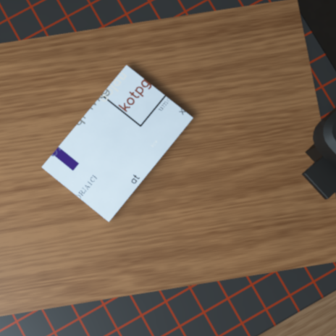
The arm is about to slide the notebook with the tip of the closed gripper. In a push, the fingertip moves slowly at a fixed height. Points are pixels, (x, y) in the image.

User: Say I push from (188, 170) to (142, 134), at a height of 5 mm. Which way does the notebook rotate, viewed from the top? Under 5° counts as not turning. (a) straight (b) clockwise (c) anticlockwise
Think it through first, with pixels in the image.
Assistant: In the image, it goes mostly left.
The center of mass is at (117, 143).
The push's line passes above the center of mass.
Pushing left, above the center of mass, turns it counterclockwise.
Answer: c
